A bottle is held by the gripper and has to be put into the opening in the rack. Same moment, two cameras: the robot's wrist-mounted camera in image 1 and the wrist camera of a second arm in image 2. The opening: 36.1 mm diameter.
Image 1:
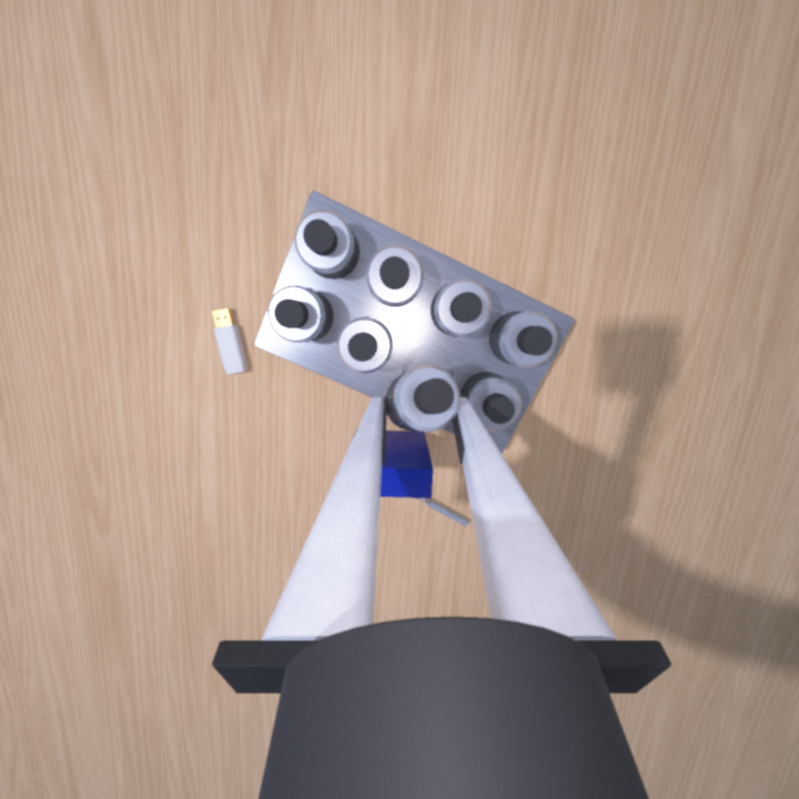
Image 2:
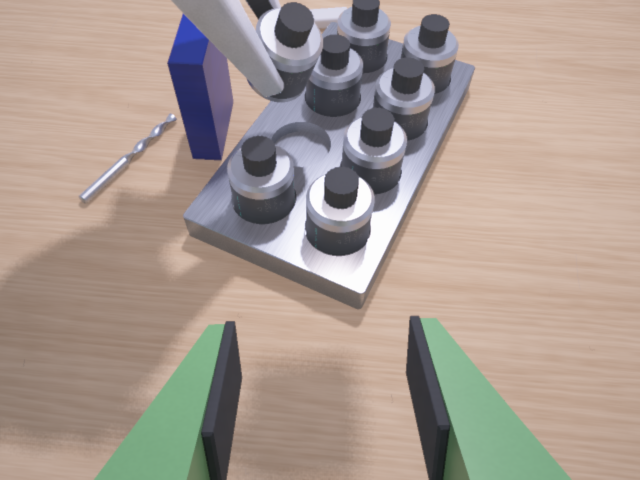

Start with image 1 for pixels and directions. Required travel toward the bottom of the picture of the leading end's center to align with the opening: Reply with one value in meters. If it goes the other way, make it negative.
-0.0139
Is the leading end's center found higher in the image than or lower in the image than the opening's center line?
Lower
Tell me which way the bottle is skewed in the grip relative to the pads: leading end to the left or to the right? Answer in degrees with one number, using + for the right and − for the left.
-13
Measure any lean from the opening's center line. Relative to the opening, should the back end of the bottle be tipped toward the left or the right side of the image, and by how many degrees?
Toward the left side, 13 degrees
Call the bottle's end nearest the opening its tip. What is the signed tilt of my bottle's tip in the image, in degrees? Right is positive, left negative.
-13°
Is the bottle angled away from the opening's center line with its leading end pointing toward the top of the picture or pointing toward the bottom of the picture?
Down
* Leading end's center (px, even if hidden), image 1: (411, 402)
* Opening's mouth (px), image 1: (427, 370)
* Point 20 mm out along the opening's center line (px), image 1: (430, 374)
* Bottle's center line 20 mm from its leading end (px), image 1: (420, 399)
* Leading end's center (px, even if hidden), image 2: (275, 77)
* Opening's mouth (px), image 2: (300, 143)
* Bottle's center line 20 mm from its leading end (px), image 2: (283, 54)
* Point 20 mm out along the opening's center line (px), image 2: (300, 119)
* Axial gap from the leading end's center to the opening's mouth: 0.0384 m
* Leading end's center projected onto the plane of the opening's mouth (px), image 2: (278, 127)
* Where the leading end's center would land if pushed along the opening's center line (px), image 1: (409, 390)
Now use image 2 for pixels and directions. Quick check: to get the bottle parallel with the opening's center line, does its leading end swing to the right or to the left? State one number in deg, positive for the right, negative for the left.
15
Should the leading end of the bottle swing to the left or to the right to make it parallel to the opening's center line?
Right
